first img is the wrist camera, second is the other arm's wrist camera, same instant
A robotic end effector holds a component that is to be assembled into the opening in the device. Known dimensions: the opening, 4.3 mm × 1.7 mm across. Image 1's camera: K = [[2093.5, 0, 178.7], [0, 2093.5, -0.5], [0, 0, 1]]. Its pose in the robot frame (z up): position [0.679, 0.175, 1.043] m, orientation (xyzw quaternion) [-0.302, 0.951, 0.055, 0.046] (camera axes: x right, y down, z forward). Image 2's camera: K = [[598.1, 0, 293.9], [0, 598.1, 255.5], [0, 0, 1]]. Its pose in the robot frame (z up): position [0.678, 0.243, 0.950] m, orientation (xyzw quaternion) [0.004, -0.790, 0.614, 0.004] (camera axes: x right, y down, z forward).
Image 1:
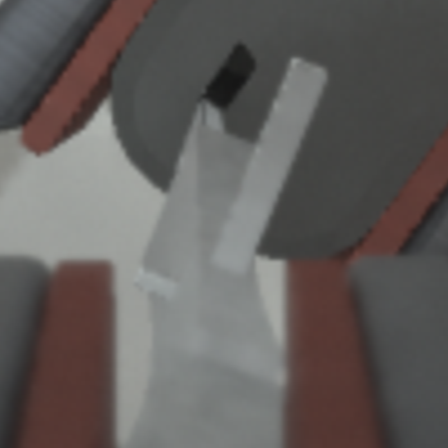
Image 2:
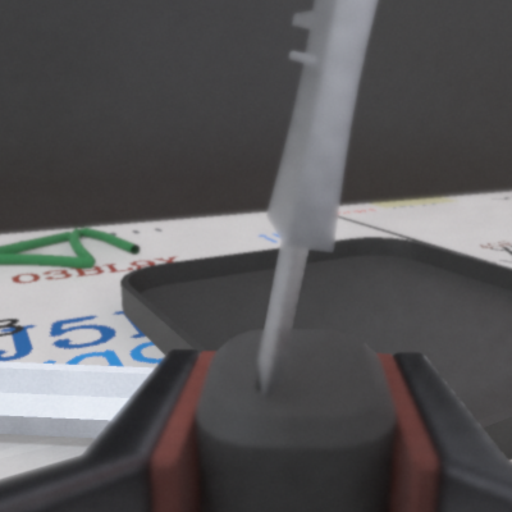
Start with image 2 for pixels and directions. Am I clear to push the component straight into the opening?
No. Swing the component's back end 10° to the left and 2° away from the viewer, pivoting on its tip. Turn it 13° clockwise, as seen from its back end. Move the component 2.9 mm away from the viewer. Then slide it straight in.
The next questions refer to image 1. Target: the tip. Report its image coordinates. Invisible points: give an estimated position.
(200, 123)
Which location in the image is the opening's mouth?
(229, 80)
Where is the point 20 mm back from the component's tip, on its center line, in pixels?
(201, 242)
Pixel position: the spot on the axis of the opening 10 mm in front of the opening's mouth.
(207, 107)
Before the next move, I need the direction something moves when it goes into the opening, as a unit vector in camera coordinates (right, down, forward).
[0.14, -0.10, 0.99]
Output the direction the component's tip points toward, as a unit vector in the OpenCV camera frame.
[0.01, -0.22, 0.97]
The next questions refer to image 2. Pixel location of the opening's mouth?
(266, 379)
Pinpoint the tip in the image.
(265, 391)
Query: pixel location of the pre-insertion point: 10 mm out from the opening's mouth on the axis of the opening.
(266, 275)
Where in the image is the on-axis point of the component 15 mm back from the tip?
(299, 226)
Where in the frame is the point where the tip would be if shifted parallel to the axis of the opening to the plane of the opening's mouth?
(265, 395)
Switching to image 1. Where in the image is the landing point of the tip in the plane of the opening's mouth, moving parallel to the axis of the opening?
(201, 122)
